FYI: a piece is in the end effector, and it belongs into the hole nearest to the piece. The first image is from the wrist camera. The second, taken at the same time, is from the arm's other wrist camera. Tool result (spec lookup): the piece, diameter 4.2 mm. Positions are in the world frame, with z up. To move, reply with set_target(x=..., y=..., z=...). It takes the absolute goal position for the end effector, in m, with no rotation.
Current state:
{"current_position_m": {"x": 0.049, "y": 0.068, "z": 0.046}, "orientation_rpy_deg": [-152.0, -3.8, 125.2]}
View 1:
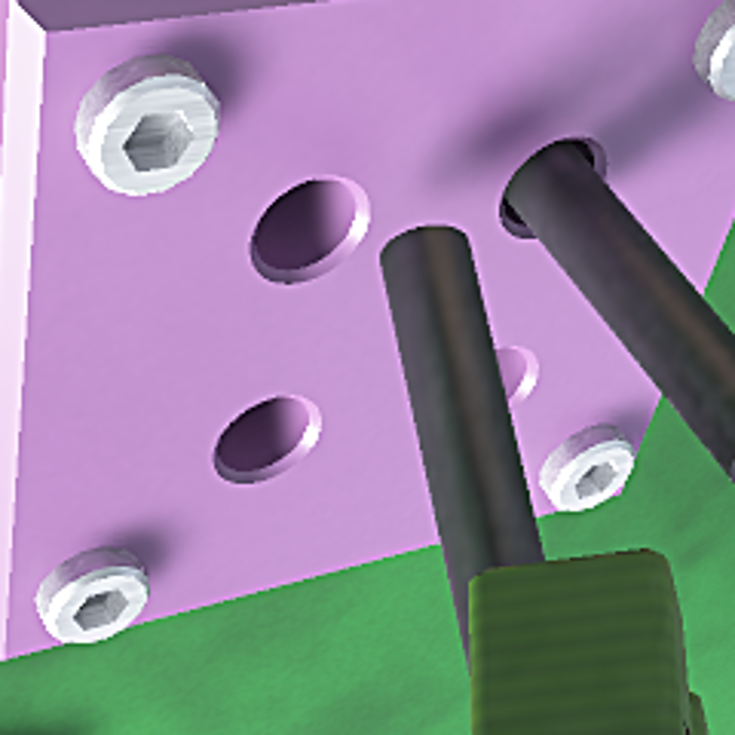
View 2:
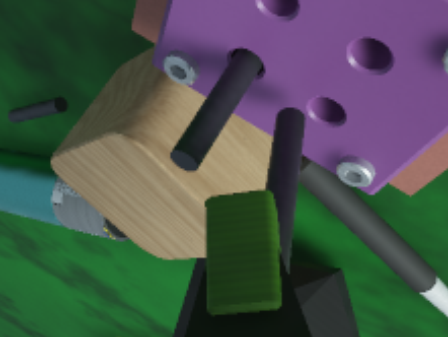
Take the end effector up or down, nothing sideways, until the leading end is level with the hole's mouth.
set_target(x=0.049, y=0.068, z=0.042)
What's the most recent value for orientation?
[-152.0, -3.8, 125.2]
